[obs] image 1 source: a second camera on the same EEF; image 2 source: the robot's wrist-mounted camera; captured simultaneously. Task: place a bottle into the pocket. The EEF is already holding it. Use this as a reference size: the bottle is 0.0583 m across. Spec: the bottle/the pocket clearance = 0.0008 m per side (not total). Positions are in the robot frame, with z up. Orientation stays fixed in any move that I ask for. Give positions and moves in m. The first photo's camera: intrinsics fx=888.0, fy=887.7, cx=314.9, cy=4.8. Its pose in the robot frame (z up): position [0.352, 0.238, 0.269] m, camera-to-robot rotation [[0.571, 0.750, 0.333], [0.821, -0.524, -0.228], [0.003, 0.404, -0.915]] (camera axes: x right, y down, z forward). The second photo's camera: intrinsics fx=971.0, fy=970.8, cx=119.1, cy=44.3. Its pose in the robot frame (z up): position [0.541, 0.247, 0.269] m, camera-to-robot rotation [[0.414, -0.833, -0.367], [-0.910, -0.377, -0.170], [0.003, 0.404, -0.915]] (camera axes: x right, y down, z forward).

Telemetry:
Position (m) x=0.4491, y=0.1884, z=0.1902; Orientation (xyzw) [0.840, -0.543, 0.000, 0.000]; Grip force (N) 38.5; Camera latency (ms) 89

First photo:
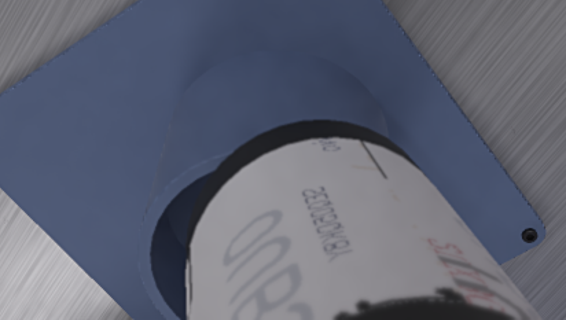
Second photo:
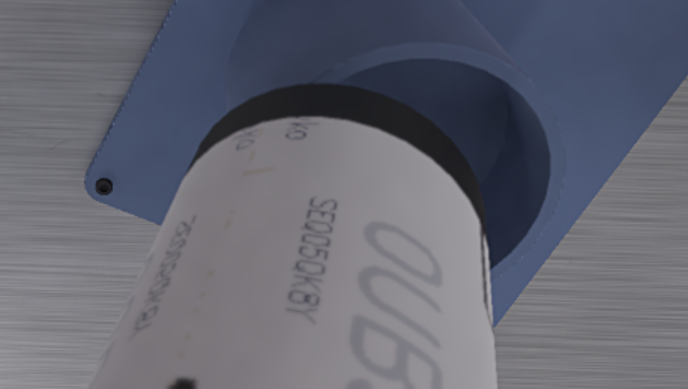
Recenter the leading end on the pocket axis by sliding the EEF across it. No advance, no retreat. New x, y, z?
x=0.4556, y=0.1710, z=0.1902
